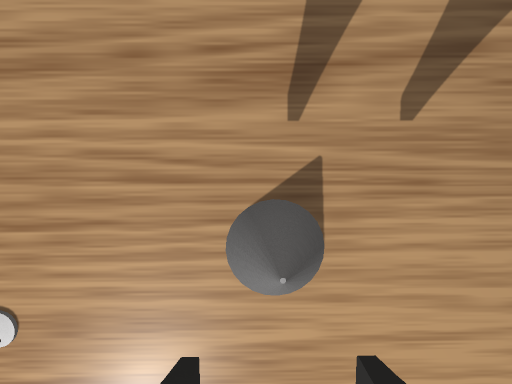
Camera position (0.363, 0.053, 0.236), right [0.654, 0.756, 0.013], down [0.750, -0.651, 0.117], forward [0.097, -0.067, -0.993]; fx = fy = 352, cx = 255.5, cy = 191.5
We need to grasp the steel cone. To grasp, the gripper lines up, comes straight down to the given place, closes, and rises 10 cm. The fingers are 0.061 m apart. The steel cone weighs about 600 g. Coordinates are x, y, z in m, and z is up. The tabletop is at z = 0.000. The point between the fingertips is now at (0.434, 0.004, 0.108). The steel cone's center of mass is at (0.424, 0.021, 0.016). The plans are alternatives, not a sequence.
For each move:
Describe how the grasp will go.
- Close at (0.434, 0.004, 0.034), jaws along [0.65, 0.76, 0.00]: It slips out as the fingers close.
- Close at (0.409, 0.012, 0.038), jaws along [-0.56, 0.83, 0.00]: It slips out as the fingers close.
